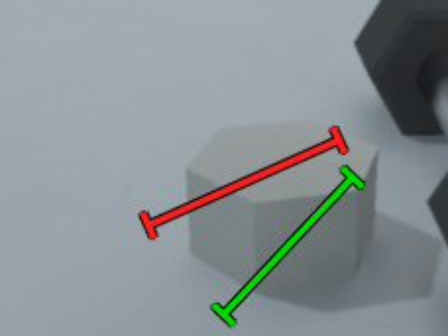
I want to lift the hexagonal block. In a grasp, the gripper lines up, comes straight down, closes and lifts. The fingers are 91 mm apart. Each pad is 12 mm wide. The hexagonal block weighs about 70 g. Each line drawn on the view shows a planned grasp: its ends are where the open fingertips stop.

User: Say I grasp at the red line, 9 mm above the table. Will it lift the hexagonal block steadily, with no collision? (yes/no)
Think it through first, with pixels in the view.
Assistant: Open fingertips: (148, 225) and (338, 140)
Way in: clear.
The fingers overlap it by 21 mm from their tips.
They meet a corner or a slope.
That's too steep for friction to hold.
Answer: no
